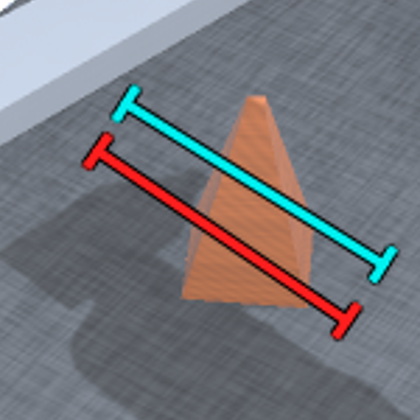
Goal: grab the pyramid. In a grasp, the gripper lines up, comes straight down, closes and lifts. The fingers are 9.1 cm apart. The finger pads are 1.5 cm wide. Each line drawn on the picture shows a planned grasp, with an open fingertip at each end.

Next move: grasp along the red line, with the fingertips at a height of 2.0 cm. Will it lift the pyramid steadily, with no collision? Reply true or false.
false
